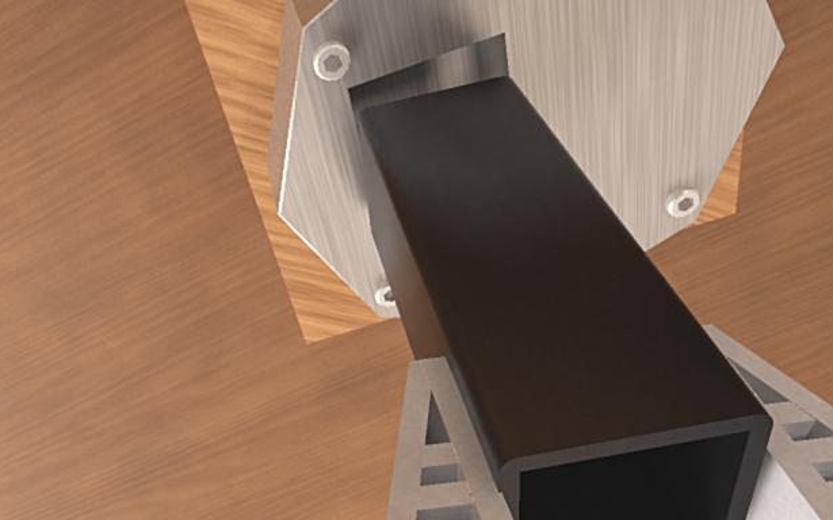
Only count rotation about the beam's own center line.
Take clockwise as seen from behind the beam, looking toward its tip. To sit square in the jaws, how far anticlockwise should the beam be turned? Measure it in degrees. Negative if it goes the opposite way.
-6.7

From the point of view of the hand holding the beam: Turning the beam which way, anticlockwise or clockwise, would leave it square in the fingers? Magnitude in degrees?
Clockwise, 6.7°

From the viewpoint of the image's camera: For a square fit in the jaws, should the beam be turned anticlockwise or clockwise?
Clockwise

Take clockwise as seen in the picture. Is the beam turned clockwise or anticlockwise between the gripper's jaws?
Anticlockwise

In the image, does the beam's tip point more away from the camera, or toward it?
Away
